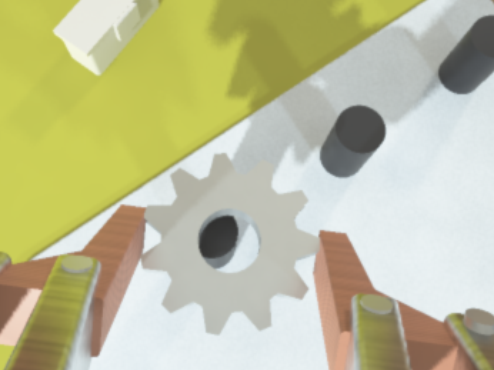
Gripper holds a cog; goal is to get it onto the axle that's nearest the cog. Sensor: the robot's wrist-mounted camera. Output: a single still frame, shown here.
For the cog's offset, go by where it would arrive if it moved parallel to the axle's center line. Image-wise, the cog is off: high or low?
Low
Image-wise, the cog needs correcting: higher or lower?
Higher
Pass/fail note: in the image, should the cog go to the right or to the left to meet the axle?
To the left
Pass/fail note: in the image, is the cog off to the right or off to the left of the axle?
Off to the right
